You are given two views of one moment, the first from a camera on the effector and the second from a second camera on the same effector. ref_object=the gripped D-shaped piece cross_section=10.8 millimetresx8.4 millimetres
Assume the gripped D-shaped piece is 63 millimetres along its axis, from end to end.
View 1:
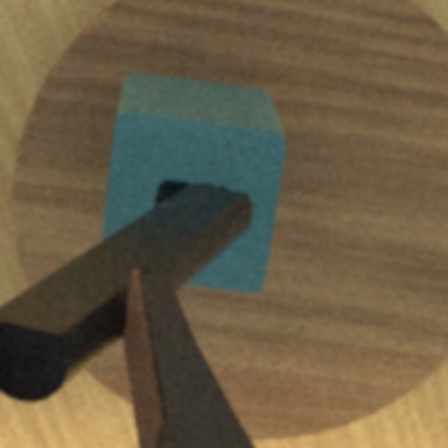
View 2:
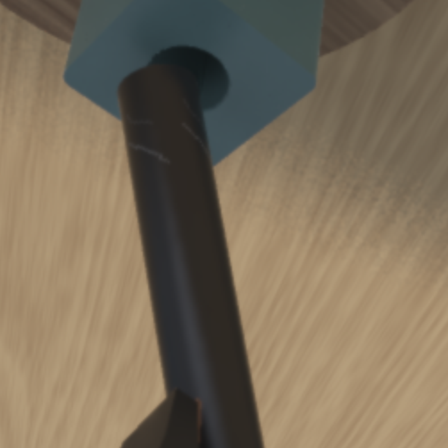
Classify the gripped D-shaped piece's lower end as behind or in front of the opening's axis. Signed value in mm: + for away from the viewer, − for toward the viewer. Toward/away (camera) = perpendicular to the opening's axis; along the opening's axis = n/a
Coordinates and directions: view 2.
-0.9
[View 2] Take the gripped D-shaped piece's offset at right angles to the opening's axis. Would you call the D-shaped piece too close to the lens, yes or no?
Yes
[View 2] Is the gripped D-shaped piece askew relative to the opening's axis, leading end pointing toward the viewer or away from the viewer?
toward
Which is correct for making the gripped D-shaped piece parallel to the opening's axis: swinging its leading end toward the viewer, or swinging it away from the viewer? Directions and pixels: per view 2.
away
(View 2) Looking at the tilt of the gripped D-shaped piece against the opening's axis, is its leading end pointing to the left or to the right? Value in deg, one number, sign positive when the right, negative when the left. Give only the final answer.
-18
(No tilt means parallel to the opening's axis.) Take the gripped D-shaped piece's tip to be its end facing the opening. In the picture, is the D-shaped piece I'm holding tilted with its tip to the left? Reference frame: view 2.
Yes
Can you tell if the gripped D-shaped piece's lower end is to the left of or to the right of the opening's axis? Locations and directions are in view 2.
left
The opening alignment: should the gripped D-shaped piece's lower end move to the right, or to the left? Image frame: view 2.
right
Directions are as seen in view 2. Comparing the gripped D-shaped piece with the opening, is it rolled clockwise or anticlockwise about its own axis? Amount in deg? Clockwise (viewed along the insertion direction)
anticlockwise, 3°
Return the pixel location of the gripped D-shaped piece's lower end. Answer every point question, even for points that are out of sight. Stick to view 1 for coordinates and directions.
(217,208)
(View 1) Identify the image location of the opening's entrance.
(191,204)
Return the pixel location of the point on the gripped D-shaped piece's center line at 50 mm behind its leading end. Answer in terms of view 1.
(74,314)
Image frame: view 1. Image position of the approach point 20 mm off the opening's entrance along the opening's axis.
(192,247)
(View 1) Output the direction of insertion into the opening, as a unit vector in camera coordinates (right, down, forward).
[0.19, -0.38, 0.90]
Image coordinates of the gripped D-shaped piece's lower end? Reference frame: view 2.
(157,89)
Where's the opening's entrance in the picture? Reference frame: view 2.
(188,80)
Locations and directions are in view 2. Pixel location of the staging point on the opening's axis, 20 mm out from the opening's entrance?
(168,193)
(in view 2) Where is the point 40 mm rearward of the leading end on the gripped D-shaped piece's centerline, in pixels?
(206,371)
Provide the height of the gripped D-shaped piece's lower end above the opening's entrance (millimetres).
3.9 mm
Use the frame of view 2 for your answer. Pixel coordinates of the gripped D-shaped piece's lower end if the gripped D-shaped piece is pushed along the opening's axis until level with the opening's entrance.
(161,69)
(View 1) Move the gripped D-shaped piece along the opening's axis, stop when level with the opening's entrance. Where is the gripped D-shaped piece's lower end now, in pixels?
(217,200)
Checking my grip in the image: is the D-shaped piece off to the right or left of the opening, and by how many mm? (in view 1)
Right, 3.8 mm
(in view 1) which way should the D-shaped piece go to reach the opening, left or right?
left
